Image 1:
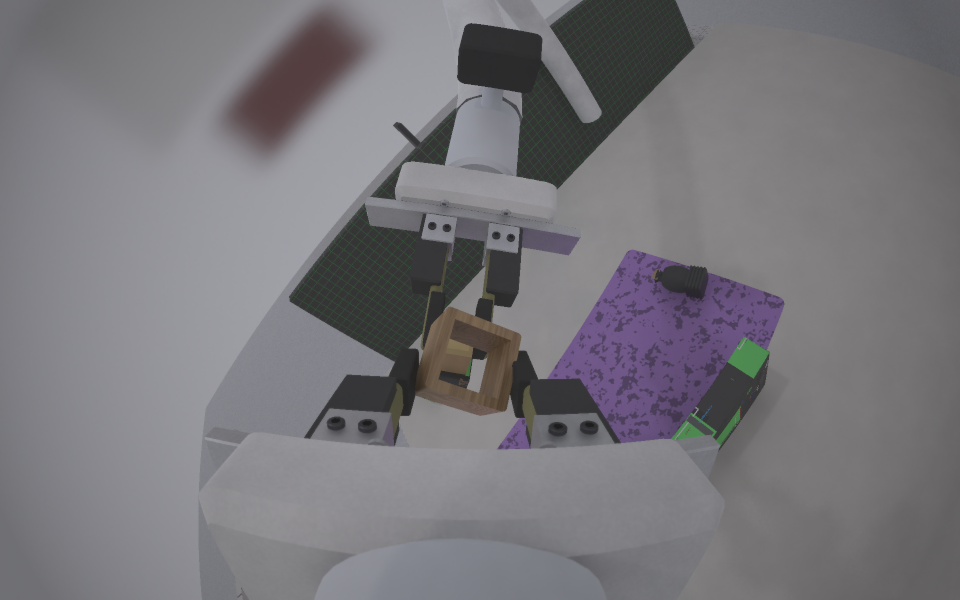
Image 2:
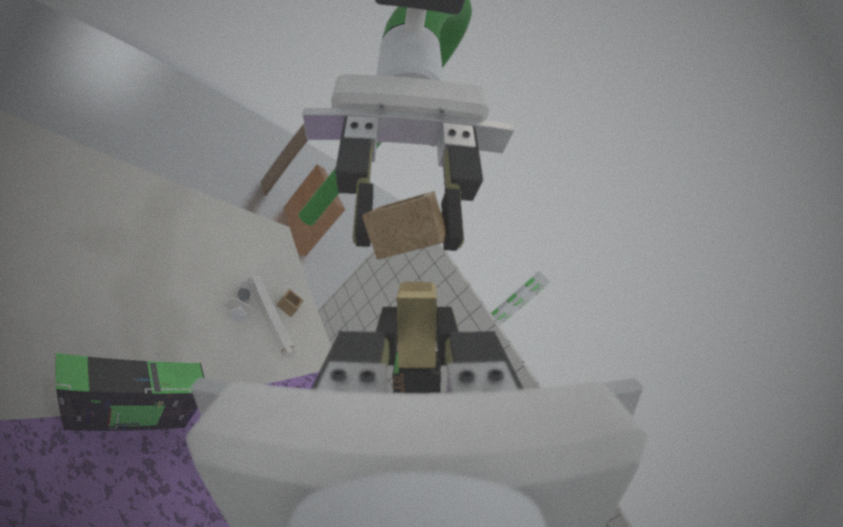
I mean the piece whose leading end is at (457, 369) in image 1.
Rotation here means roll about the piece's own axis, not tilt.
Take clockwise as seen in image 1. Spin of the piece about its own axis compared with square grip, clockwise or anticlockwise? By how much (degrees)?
clockwise, 14 degrees
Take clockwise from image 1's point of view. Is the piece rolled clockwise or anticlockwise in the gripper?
clockwise
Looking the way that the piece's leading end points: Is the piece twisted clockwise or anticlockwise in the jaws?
clockwise
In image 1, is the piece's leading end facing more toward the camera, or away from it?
away
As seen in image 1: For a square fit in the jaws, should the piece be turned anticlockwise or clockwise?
anticlockwise
